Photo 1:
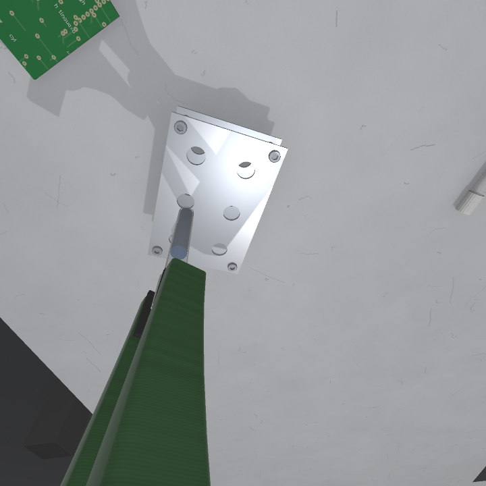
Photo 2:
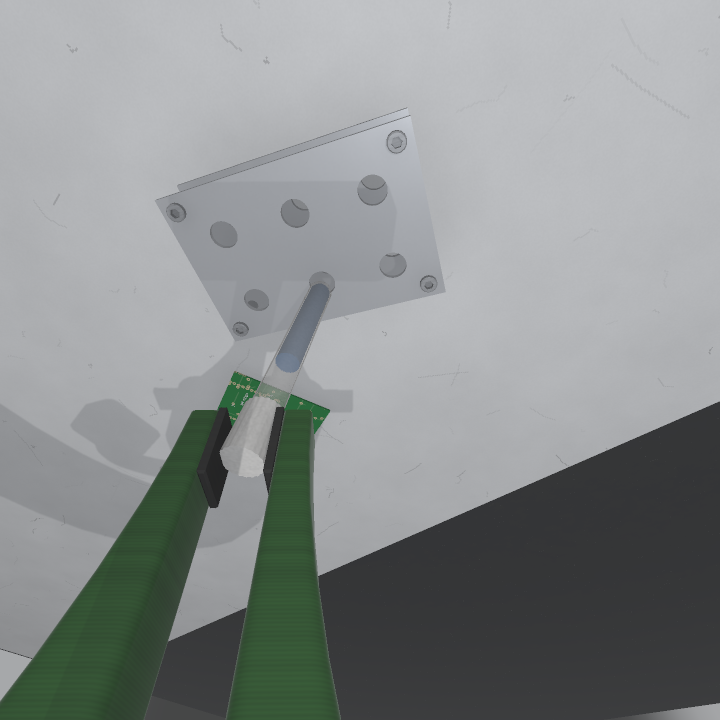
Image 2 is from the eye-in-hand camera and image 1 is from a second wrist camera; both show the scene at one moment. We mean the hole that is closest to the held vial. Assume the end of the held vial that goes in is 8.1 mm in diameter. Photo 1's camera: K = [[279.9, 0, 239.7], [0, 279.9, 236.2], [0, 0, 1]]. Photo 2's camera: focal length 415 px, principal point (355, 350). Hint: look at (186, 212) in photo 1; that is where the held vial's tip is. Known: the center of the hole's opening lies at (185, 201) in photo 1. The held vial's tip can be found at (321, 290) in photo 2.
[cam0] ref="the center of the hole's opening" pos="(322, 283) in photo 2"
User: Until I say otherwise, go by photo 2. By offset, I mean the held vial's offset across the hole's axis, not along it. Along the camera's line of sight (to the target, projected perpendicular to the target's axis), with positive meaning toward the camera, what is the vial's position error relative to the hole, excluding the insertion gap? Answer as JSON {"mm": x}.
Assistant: {"mm": 2.4}

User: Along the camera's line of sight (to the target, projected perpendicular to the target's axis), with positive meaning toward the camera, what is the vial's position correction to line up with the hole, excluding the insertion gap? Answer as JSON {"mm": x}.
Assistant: {"mm": -2.4}

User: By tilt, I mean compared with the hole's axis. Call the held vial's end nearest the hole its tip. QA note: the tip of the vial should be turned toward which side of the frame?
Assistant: Left

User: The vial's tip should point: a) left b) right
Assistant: a

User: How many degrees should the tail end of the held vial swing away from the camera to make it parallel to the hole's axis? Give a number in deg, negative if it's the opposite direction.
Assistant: -1.8
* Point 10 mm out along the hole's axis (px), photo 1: (183, 209)
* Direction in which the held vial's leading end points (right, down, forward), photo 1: [-0.09, -0.47, 0.88]
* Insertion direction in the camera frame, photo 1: [-0.04, -0.55, 0.84]
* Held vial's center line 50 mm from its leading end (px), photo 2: (278, 382)
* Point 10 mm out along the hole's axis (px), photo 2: (318, 296)
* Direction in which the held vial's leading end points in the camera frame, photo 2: [0.15, -0.59, 0.79]
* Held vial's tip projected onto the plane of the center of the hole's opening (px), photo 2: (324, 278)
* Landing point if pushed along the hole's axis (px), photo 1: (188, 204)

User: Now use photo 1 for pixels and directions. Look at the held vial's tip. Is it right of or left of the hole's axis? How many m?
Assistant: Right, 0.0019 m

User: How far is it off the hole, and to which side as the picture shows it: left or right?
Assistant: 1.9 mm to the right
